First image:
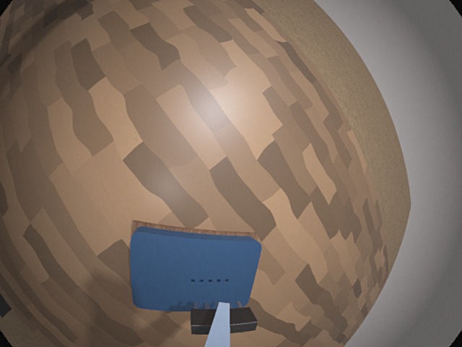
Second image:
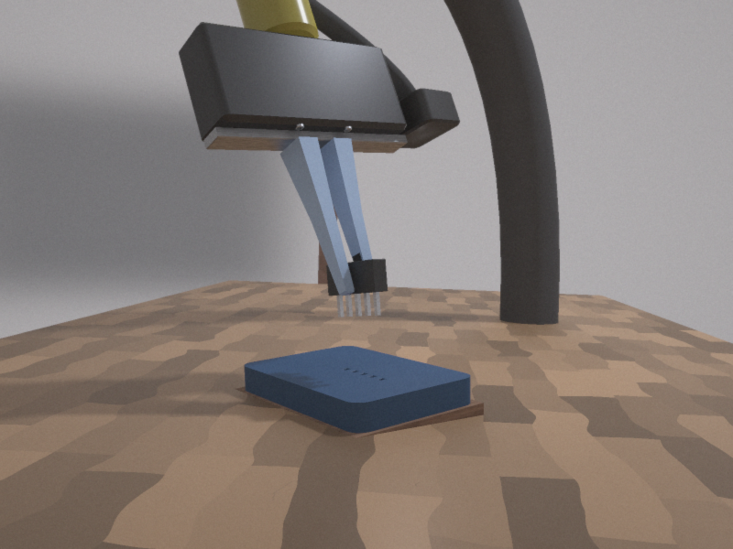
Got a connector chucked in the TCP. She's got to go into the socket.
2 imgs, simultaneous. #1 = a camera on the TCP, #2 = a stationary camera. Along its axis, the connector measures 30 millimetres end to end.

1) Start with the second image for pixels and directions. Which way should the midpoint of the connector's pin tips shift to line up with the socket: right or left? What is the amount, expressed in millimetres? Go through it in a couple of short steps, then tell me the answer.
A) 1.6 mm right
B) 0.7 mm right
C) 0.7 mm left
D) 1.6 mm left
Leading end at (358, 316), socket at (363, 373)
Gap along the axis ≈ 32.1 mm
Pushed straight in, it lands at (360, 373)
Its miss has a component of 2.8 px left
Scale that way ≈ 1.8 px/mm
Offset = 2.8 / 1.8 = 1.6 mm
Answer: A
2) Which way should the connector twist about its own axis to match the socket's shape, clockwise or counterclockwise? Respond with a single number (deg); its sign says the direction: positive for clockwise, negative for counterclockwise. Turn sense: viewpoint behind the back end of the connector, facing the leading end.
3
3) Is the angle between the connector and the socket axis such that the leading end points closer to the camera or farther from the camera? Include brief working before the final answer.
If it were straight, the connector would be seen about 81° from end-on
It's seen about 89° from end-on
Its back end leans 89 - 81 = 8° farther from the camera, so its leading end points closer to the camera
Answer: Closer
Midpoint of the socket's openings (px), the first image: (210, 281)
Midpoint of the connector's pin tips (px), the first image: (217, 303)
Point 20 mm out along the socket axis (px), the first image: (216, 294)
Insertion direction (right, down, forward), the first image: [-0.35, 0.00, 0.94]
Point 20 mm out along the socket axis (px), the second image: (362, 338)
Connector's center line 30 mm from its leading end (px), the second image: (354, 262)
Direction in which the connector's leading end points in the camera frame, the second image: [0.07, 1.00, -0.03]
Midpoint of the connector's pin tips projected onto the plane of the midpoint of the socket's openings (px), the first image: (207, 281)
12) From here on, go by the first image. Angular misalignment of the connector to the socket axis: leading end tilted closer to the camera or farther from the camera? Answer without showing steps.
Farther
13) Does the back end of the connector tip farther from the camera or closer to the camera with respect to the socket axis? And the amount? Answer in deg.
Closer, 6°
